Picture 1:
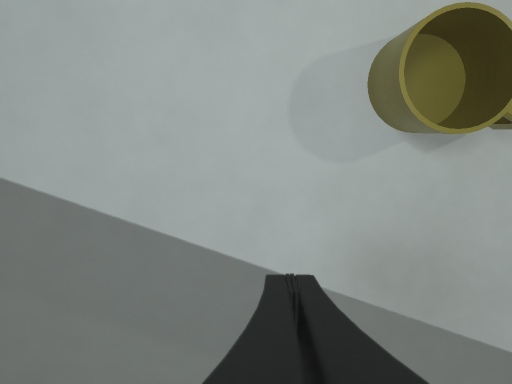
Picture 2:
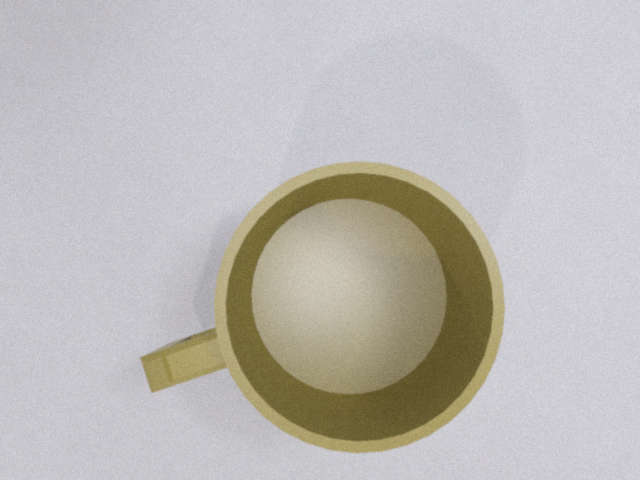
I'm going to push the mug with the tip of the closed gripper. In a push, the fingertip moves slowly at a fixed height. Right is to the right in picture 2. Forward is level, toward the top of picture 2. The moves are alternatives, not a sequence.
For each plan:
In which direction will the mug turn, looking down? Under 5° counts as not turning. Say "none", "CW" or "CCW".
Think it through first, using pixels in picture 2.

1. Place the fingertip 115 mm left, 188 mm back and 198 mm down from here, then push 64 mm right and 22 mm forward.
Center of mass: (337, 303)
Path: (69, 396) to (259, 331)
Looking along the push, its line passes 1 mm left of the center of mass.
That leaves almost no lever to turn it.
Answer: none

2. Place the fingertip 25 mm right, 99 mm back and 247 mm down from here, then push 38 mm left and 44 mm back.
Center of mass: (337, 303)
Path: (457, 154) to (364, 261)
Looking along the push, its line passes 2 mm right of the center of mass.
That leaves almost no lever to turn it.
Answer: none

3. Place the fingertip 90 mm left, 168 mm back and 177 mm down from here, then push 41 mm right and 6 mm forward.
Center of mass: (337, 303)
Path: (129, 341) to (265, 320)
Looking along the push, its line passes 1 mm left of the center of mass.
That leaves almost no lever to turn it.
Answer: none

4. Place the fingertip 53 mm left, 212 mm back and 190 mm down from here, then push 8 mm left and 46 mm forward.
Center of mass: (337, 303)
Path: (252, 475) to (227, 331)
Looking along the push, its line passes 37 mm left of the center of mass.
Pushing on the left turns it clockwise.
Answer: CW
